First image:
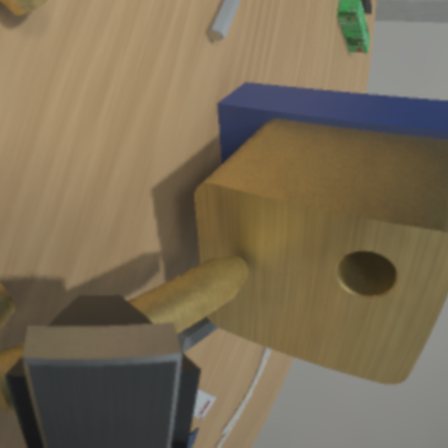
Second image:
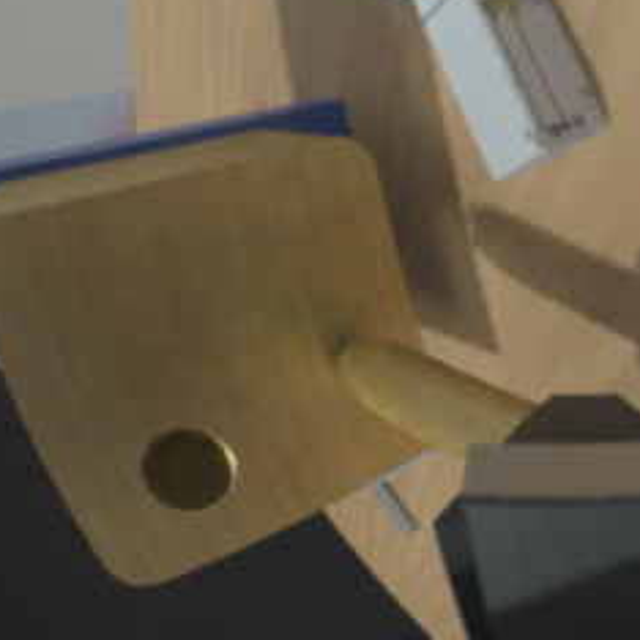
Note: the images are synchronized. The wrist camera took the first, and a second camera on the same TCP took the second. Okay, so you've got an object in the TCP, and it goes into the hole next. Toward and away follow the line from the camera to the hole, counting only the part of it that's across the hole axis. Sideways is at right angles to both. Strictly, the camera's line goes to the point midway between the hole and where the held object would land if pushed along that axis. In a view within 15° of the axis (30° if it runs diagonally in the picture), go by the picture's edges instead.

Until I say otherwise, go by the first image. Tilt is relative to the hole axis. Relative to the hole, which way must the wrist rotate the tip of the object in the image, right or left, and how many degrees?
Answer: Left, 13 degrees
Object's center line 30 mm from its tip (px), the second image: (472, 420)

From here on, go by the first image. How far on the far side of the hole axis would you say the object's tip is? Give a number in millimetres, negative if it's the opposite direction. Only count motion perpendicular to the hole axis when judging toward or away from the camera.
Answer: 22

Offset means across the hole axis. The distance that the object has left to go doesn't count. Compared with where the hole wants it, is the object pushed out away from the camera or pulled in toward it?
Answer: Pushed out
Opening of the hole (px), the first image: (366, 275)

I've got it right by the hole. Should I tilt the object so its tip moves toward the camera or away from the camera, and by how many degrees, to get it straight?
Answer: Tip toward the camera, 8°

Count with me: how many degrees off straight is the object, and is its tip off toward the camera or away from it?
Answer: 8 degrees, away from the camera.
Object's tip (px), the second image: (357, 358)
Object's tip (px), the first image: (237, 267)
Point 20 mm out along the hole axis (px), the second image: (224, 525)
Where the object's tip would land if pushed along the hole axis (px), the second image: (351, 355)
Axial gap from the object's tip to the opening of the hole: 2 mm
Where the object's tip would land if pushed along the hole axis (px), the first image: (241, 263)
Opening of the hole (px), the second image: (189, 472)

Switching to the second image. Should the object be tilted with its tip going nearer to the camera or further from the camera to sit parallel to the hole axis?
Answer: Further

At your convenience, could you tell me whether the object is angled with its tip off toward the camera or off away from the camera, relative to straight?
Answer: Toward
